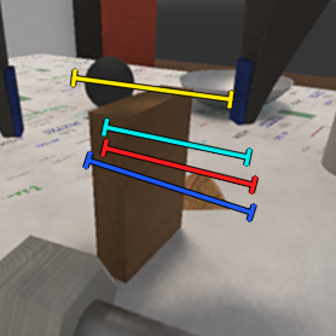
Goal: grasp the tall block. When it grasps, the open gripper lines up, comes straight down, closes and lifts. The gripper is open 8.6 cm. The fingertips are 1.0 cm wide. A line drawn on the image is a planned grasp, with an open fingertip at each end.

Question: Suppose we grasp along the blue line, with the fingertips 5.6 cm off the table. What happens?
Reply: It's held firmly, and lifts cleanly.
